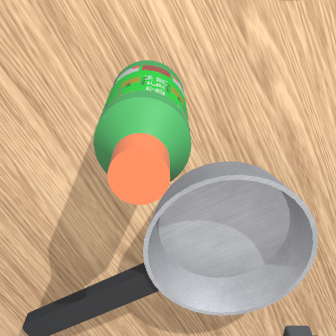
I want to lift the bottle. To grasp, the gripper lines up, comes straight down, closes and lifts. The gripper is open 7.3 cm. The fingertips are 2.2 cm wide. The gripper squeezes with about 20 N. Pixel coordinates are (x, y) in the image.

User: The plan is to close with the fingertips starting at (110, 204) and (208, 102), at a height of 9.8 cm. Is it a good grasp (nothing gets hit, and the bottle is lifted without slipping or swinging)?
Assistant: Yes
